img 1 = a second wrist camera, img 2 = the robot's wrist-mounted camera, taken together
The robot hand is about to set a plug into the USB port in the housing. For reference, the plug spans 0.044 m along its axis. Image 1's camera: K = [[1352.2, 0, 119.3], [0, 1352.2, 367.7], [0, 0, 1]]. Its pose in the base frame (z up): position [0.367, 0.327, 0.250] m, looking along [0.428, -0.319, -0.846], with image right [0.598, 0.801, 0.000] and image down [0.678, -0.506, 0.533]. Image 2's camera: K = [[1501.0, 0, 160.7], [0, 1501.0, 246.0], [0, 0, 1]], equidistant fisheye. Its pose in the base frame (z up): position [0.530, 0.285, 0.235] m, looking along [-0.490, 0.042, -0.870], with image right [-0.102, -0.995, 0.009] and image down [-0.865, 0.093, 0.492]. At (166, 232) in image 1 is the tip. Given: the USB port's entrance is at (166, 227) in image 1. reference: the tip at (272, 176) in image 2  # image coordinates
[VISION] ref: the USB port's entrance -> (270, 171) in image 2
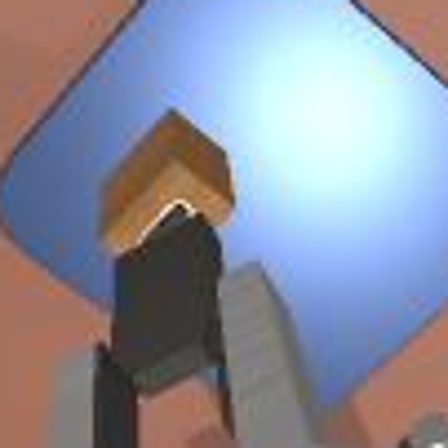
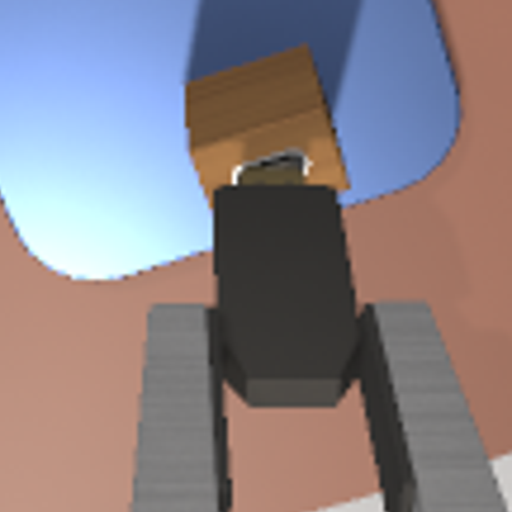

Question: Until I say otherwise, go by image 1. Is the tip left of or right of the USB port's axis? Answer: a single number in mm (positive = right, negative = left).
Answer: 0
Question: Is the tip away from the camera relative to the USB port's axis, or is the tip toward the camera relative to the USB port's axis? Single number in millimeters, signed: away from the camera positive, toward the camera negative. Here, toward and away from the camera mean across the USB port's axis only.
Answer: 0
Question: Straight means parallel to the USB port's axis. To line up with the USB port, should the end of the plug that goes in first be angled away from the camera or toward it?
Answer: toward
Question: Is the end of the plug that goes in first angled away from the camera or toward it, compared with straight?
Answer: away
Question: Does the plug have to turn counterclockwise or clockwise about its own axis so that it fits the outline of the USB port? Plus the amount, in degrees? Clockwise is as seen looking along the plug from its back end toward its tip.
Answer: Counterclockwise, 19 degrees
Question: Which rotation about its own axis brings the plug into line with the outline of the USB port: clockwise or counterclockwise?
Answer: Counterclockwise
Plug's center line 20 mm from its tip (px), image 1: (168, 288)
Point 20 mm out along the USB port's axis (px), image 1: (170, 291)
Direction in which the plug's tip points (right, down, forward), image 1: [0.01, -0.48, 0.88]
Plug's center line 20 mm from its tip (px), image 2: (281, 264)
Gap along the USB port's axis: 1 mm
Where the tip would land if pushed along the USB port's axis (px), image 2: (271, 171)
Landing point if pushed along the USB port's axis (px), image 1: (166, 227)
